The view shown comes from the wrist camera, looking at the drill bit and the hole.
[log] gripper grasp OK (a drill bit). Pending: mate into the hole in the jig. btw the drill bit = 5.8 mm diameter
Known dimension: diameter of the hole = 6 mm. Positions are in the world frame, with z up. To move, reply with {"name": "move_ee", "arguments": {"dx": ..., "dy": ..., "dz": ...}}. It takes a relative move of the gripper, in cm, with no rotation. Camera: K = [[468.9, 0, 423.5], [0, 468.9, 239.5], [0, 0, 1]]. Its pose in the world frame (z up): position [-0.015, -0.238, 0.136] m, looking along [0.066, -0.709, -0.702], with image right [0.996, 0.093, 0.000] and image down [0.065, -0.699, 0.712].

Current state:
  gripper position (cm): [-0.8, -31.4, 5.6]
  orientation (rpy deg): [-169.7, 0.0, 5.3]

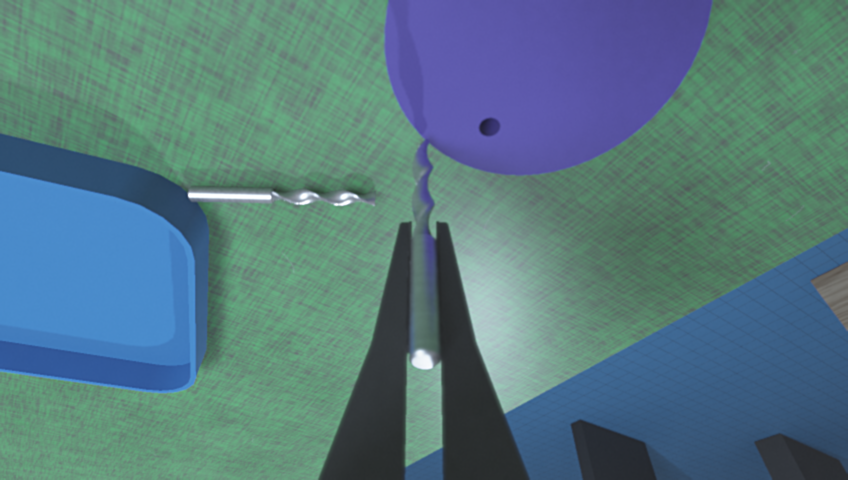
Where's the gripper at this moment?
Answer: [-0.8, -31.4, 5.6]
